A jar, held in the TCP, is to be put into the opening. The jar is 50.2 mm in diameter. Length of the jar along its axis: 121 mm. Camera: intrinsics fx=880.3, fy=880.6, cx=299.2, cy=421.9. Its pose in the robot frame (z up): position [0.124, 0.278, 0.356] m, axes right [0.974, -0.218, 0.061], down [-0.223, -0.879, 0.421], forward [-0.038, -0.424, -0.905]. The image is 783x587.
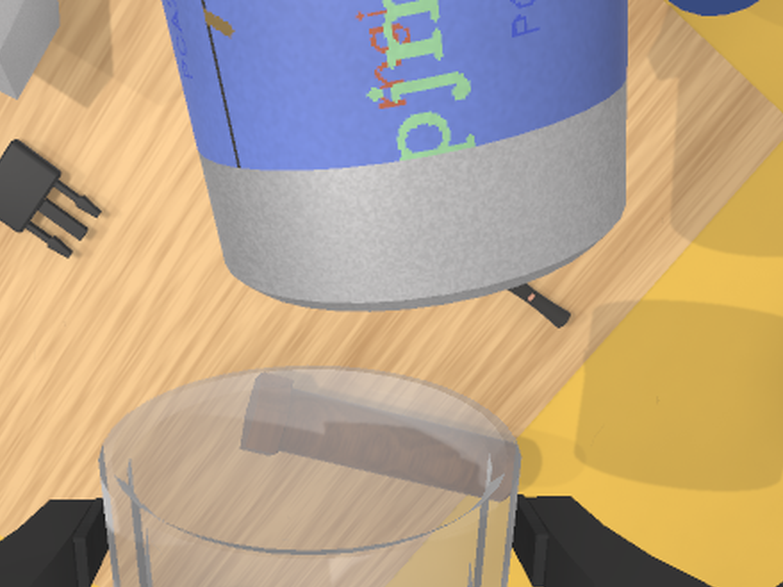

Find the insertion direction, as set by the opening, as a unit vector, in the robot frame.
[-0.21, -0.98, -0.01]

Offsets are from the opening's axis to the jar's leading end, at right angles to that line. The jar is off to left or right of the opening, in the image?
Right

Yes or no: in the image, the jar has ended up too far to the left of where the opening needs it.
No

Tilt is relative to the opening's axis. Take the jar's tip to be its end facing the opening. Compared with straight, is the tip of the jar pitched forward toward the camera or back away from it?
The tip is pitched back away from the camera.

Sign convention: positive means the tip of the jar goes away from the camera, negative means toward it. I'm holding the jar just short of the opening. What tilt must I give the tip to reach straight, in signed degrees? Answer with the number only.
-6

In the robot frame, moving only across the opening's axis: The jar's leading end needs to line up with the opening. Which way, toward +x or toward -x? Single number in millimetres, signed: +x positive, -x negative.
-14

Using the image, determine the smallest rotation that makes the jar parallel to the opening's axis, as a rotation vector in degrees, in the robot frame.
[-5, 1, -10]

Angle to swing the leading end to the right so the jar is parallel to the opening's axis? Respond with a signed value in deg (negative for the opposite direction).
-9

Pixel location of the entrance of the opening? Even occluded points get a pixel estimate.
[309, 441]

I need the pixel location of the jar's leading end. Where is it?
[418, 232]

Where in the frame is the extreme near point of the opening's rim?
[296, 540]

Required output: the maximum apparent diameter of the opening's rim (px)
366 px

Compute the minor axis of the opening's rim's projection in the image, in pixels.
166 px

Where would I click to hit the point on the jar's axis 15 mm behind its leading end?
[404, 113]

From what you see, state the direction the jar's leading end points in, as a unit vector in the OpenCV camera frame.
[0.18, 0.84, 0.51]

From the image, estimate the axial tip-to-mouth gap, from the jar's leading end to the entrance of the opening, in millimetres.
30 mm

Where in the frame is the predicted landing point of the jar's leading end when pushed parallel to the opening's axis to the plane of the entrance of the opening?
[408, 440]

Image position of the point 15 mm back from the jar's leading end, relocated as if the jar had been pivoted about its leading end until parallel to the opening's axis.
[424, 109]

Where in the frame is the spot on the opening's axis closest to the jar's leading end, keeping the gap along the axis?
[308, 233]

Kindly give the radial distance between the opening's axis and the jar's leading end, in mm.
14 mm
